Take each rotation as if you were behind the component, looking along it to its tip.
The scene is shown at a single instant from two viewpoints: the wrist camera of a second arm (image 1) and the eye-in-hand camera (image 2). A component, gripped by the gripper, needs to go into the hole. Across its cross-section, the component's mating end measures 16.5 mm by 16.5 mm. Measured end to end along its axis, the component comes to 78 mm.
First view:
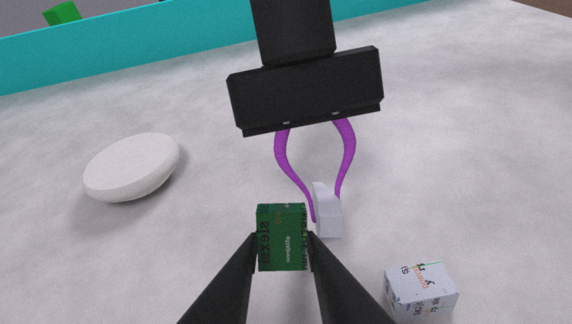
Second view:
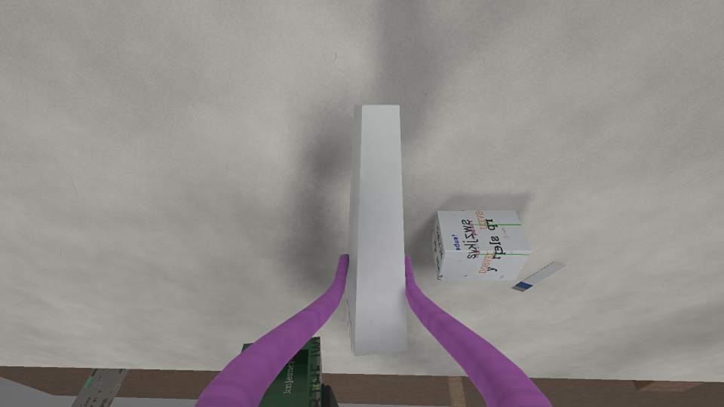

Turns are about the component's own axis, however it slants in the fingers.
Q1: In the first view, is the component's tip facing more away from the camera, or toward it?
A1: toward
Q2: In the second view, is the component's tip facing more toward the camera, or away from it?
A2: away
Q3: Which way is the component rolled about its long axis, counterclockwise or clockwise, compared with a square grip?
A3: counterclockwise
